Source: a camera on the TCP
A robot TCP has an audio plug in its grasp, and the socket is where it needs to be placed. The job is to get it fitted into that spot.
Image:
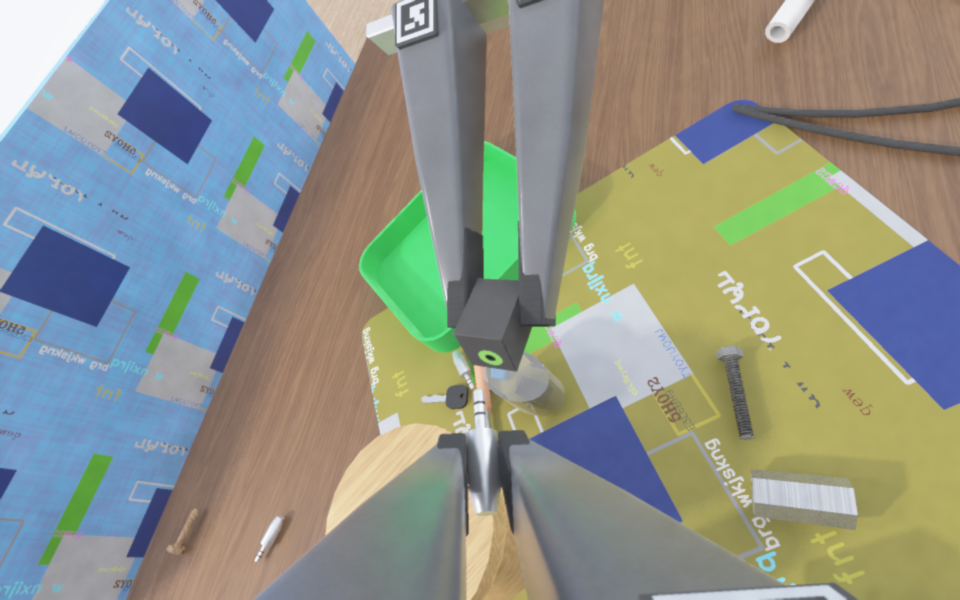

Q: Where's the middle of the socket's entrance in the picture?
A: [490, 357]

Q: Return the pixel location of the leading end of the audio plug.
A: [478, 390]

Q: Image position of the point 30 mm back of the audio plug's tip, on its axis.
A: [485, 489]

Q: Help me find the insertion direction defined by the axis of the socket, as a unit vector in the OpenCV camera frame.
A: [0.33, -0.77, 0.55]

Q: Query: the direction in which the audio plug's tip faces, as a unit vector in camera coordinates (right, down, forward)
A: [-0.06, -0.81, 0.58]

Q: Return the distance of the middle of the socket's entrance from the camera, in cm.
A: 15.6 cm

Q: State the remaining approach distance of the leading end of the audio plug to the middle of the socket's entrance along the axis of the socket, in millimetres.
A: 12 mm

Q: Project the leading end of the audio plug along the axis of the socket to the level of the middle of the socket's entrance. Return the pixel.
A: [490, 359]

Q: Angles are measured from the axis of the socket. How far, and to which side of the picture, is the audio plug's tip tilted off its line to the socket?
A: 23° to the left

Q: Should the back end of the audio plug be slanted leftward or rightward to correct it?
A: It should be slanted leftward.

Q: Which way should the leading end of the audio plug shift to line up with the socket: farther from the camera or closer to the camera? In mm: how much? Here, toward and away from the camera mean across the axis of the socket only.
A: closer, 1 mm

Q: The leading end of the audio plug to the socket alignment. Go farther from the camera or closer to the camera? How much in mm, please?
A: closer, 1 mm
